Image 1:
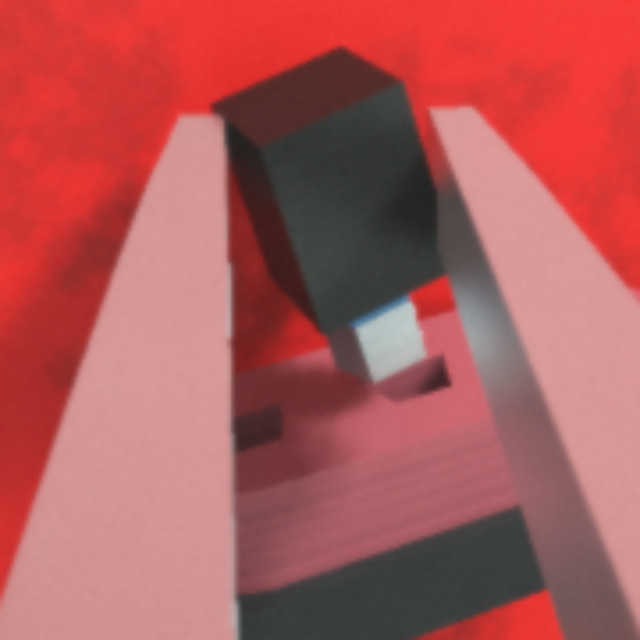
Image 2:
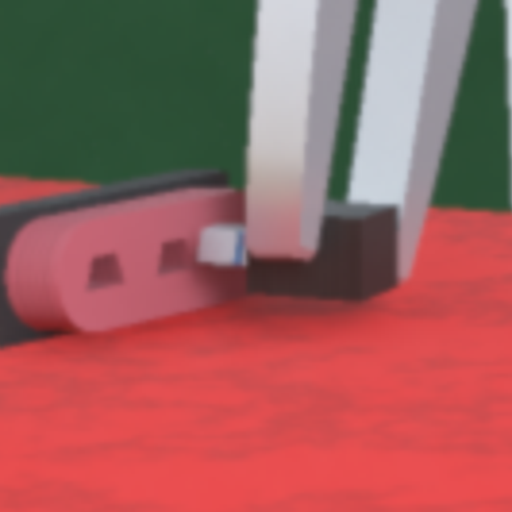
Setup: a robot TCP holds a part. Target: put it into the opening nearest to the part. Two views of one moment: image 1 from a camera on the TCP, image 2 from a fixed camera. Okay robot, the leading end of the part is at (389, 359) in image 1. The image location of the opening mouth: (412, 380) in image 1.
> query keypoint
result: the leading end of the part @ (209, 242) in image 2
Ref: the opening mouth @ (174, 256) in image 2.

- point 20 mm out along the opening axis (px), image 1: (401, 230)
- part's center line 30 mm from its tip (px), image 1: (315, 132)
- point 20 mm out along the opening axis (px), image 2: (259, 259)
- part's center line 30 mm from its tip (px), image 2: (354, 251)
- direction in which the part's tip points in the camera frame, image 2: [-0.77, -0.08, 0.63]
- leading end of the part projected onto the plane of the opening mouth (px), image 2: (186, 241)
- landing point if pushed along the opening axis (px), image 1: (392, 400)

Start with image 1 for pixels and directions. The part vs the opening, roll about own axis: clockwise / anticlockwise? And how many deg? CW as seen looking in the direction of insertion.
anticlockwise, 1 deg

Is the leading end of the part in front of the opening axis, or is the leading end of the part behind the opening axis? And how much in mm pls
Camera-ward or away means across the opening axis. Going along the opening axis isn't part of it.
in front, 3.8 mm

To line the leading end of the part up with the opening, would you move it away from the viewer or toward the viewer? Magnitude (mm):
away, 3.8 mm

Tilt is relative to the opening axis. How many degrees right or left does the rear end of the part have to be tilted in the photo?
12° right.

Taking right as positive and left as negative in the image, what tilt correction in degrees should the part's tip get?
-12°

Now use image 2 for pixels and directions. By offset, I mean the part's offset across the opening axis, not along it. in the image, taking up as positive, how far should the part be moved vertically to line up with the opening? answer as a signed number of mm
-3.1 mm

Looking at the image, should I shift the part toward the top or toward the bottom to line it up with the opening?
Shift it toward the bottom of the image.
